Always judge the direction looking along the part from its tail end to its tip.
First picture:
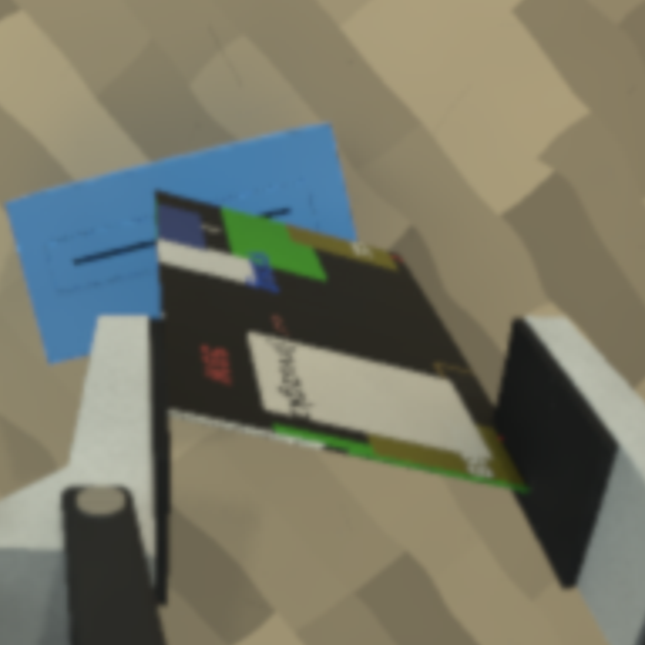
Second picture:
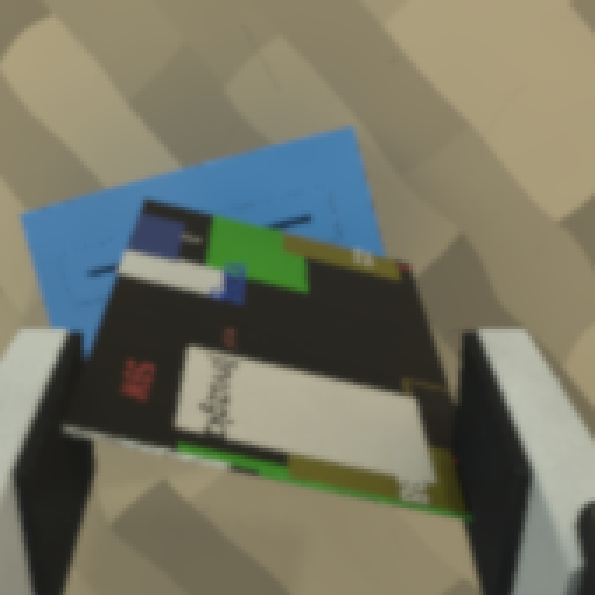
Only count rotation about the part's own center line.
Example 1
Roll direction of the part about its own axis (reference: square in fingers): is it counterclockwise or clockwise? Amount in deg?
clockwise, 14.7 deg
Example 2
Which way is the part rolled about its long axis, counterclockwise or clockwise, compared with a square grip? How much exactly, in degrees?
clockwise, 14.7 deg
